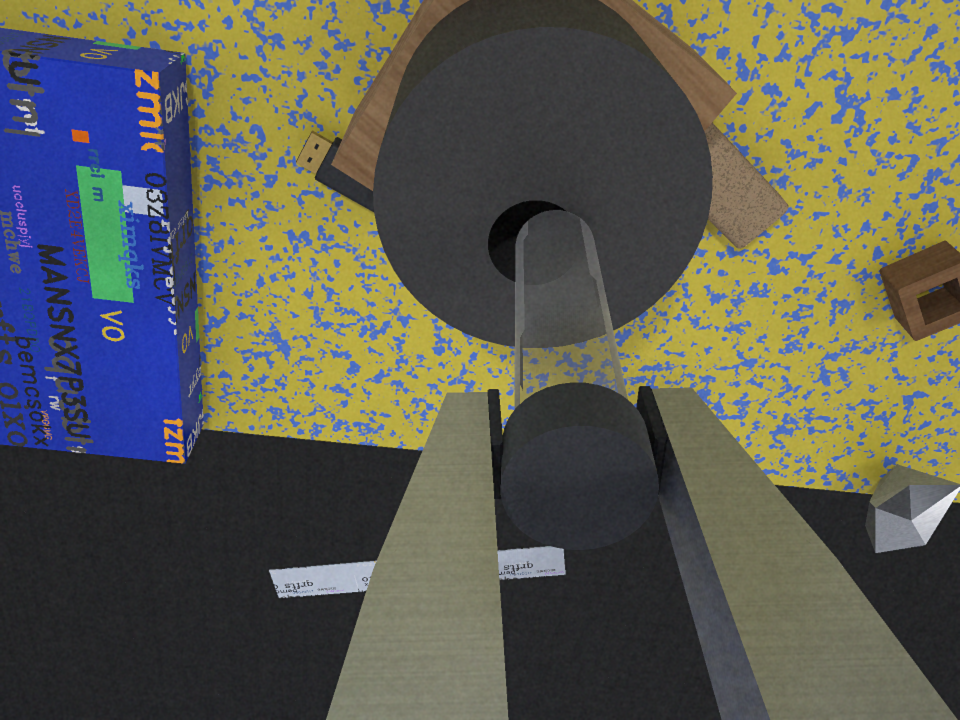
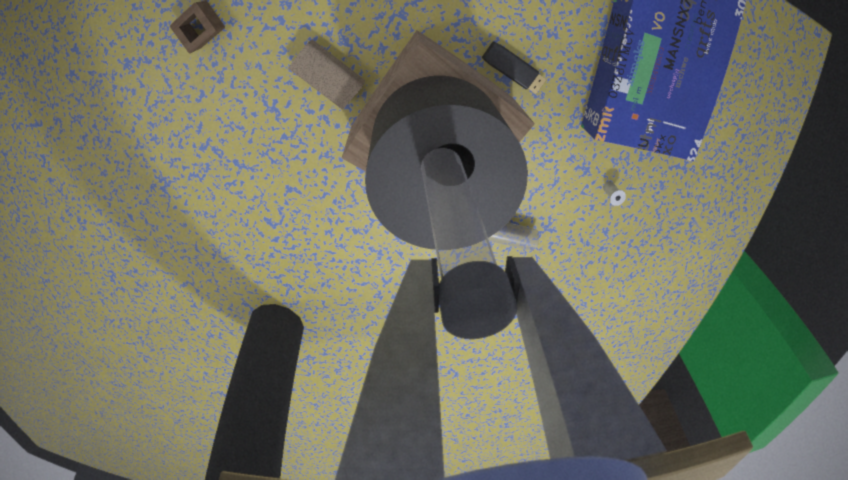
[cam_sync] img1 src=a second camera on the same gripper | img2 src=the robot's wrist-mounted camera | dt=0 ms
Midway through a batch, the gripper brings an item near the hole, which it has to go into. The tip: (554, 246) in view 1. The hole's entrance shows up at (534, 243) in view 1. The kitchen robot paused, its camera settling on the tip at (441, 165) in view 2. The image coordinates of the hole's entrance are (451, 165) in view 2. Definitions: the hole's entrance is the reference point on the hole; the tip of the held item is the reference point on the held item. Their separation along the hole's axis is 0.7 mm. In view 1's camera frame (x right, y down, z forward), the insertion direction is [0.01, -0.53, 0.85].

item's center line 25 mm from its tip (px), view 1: (558, 287)
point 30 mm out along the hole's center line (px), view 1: (541, 299)
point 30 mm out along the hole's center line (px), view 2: (458, 194)
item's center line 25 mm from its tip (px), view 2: (448, 191)
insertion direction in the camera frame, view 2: [-0.05, -0.58, 0.81]
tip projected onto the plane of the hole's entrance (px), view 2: (441, 164)
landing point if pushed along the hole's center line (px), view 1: (554, 245)
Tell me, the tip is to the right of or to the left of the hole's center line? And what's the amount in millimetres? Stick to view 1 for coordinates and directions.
5 mm right
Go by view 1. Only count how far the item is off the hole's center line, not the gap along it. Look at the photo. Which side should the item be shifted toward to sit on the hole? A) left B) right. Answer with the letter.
A
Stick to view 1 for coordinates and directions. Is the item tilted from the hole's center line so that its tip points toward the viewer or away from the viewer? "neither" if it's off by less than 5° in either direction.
neither
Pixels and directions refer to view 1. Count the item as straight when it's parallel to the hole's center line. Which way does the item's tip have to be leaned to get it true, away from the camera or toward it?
Toward
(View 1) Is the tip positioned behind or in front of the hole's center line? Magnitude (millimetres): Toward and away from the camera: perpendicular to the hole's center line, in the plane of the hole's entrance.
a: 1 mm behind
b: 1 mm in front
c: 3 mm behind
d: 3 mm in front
a
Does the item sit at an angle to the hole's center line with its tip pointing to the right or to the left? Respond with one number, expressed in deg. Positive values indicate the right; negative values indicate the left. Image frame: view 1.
+2
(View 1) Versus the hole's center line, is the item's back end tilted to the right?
no
